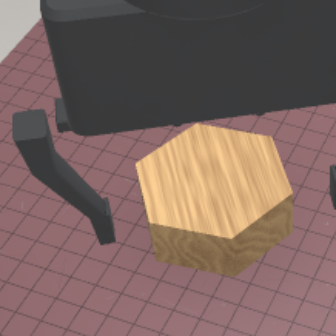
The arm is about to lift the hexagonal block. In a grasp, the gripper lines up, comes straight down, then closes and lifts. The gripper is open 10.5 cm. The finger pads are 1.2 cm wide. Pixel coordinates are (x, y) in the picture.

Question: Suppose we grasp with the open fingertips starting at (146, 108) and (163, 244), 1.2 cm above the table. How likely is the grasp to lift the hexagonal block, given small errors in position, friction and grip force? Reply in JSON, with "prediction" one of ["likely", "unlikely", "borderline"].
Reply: {"prediction": "unlikely"}
